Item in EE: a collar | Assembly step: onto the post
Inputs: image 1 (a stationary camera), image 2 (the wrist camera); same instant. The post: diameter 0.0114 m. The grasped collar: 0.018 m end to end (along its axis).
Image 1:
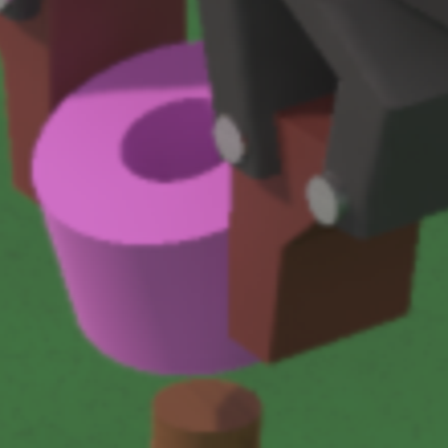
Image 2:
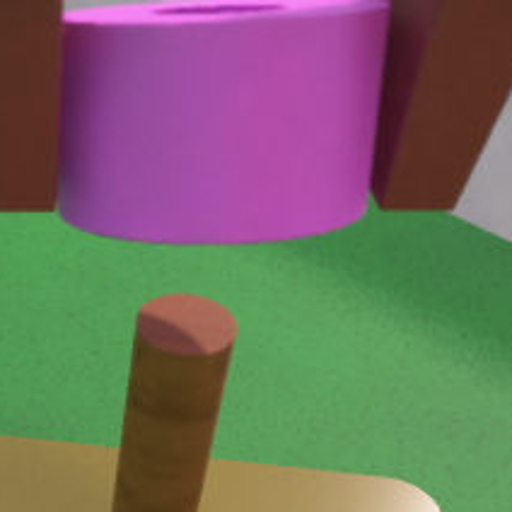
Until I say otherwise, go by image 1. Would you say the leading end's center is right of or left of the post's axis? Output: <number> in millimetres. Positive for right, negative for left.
+1

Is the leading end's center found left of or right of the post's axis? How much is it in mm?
1 mm right

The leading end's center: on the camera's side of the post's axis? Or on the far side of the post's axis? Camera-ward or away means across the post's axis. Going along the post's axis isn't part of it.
far side

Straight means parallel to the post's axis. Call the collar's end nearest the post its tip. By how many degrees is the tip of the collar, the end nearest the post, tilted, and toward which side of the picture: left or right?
13.7° to the right

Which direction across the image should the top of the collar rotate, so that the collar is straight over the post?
Right

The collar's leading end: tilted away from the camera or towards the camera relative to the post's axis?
away

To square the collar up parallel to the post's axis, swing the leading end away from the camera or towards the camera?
towards
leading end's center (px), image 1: [220, 271]
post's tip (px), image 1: [207, 405]
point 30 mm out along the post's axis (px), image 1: [214, 144]
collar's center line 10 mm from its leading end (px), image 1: [198, 199]
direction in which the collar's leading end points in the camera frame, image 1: [0.21, 0.81, 0.55]
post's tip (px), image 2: [186, 323]
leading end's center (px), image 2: [208, 209]
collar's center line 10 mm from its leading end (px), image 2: [213, 103]
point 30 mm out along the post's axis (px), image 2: [231, 57]
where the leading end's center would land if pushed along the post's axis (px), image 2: [187, 330]
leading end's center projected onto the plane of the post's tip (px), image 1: [216, 402]
